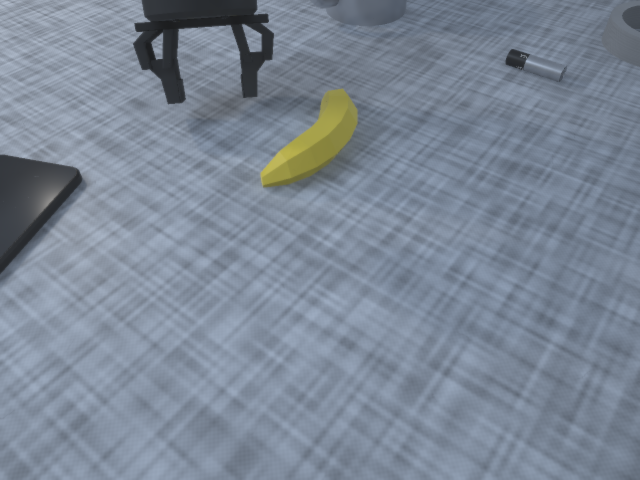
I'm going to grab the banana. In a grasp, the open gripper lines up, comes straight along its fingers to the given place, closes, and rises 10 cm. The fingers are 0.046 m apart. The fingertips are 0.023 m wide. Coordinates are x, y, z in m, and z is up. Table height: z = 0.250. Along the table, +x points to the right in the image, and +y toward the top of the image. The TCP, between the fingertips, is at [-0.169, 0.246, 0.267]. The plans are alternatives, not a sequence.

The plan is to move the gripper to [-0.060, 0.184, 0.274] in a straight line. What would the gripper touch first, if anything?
The banana

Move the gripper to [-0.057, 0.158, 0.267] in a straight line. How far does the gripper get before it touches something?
About 0.058 m

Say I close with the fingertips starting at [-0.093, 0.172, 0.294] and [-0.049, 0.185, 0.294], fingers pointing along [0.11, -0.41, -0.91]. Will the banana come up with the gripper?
No.

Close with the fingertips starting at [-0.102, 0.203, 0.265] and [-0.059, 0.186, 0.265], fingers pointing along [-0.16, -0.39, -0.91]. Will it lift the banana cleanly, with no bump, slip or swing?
Yes
